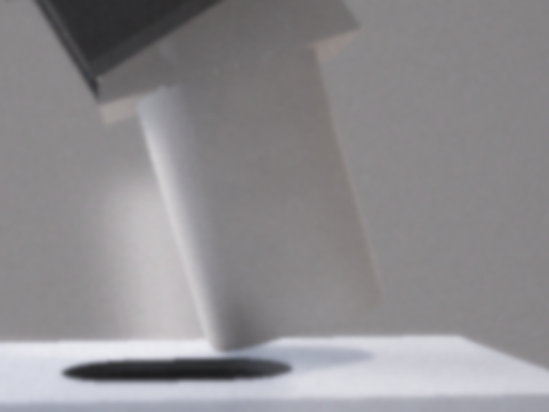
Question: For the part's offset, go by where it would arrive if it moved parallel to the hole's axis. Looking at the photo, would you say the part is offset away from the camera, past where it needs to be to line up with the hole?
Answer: Yes

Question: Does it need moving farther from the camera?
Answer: No.

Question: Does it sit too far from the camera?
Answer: Yes.

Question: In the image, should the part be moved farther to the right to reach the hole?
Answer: No

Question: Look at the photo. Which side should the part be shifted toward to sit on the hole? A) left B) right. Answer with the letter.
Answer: A

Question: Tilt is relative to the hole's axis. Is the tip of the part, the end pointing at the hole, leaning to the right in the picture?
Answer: Yes

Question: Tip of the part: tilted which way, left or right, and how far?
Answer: 16° to the right

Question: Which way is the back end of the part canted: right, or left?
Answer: It's canted left.
